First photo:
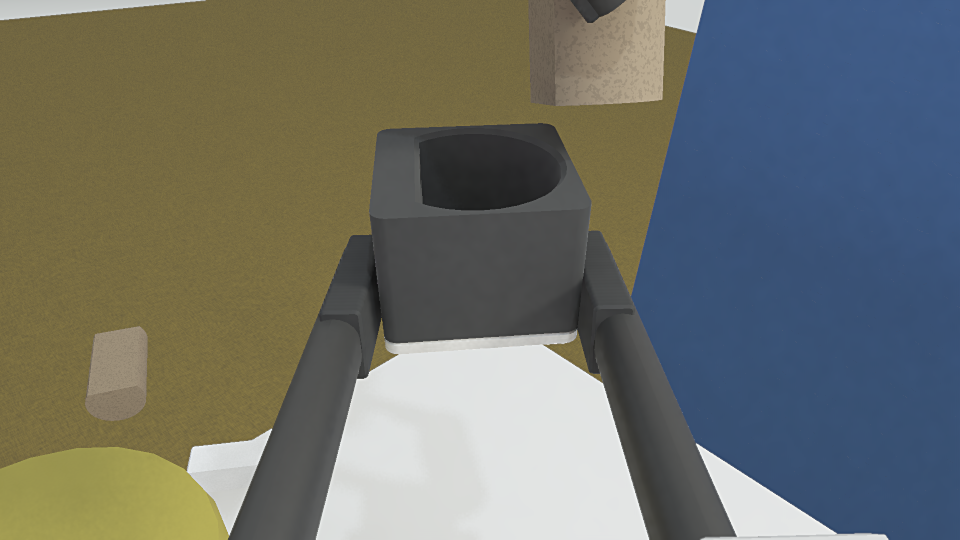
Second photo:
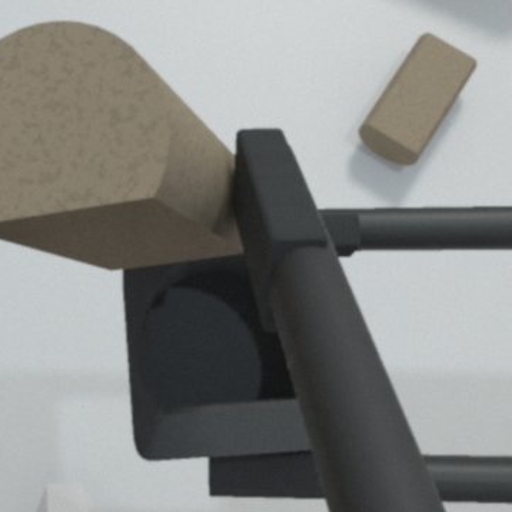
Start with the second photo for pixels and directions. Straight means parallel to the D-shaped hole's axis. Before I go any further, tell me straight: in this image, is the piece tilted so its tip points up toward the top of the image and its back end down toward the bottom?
Yes
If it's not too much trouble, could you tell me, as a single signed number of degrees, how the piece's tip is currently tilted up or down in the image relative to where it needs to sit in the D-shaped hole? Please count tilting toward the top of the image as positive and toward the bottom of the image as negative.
+2°
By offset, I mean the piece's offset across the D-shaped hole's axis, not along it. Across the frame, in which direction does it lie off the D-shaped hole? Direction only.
left
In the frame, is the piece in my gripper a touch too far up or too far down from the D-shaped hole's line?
up
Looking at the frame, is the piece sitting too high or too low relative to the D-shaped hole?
Too high
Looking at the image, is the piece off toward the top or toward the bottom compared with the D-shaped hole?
It's off toward the top of the image.
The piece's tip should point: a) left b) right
a
